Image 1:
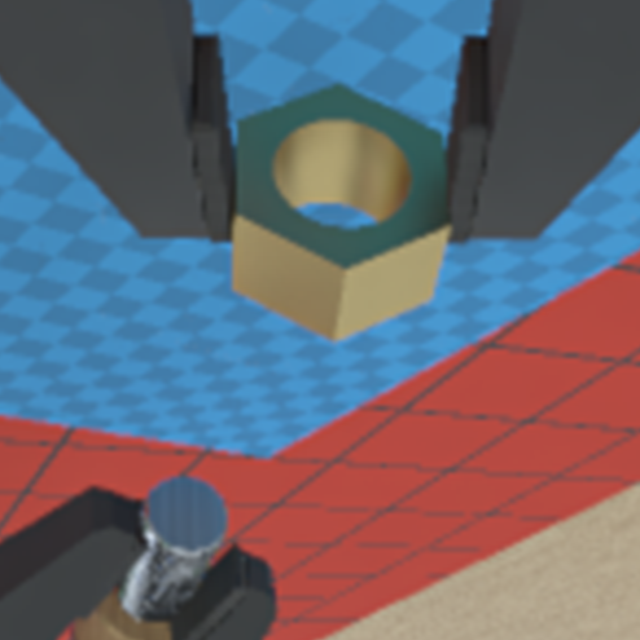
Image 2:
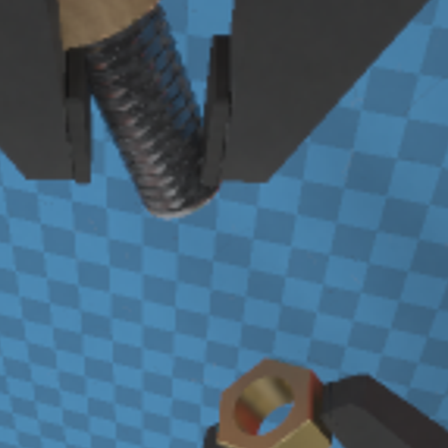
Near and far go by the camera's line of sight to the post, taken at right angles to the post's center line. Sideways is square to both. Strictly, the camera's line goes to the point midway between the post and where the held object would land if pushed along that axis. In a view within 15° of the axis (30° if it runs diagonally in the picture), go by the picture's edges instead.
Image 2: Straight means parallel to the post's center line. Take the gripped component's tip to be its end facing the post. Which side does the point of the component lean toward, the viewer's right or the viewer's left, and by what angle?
The viewer's left, 12°

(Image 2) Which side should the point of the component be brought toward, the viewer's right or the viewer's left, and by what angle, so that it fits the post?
The viewer's right, 12°

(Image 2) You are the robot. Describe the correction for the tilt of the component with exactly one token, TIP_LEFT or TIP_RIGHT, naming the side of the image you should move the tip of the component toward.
TIP_RIGHT

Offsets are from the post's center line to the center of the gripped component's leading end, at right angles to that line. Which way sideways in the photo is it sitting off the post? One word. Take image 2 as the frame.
left

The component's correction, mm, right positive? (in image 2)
1.7 mm

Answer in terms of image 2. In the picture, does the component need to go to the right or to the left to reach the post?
It needs to go to the right.

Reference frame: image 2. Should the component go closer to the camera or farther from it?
Closer

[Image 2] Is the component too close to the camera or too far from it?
Too far

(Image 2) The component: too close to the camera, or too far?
Too far
